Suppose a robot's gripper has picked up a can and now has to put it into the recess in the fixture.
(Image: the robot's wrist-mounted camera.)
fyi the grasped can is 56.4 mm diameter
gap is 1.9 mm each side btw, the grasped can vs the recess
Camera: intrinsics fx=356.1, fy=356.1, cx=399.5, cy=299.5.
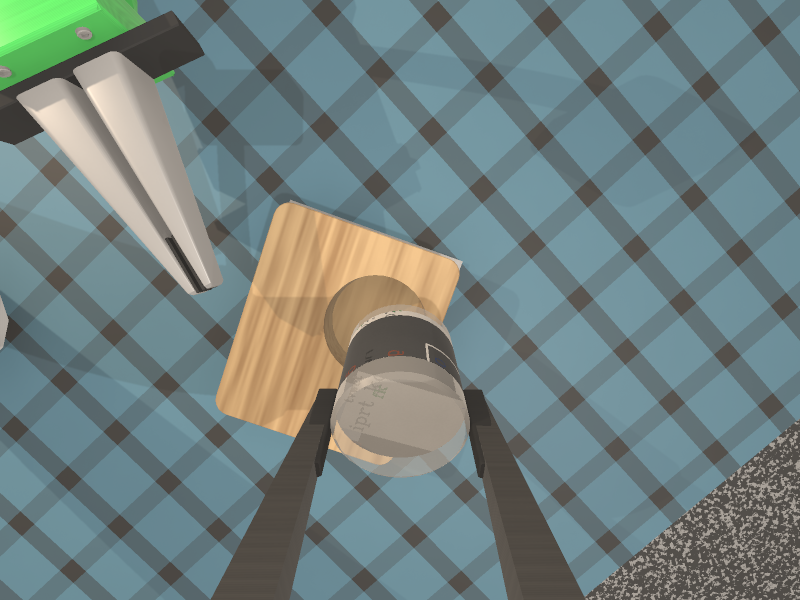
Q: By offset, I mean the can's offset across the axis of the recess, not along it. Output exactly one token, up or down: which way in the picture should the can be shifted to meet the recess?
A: up
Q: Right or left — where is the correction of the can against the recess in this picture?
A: Left
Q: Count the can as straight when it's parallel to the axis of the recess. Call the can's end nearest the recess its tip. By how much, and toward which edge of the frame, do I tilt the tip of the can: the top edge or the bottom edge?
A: 20° toward the bottom edge
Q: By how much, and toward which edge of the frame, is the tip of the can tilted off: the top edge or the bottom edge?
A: 20° toward the top edge
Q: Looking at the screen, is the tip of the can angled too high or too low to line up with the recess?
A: Too high
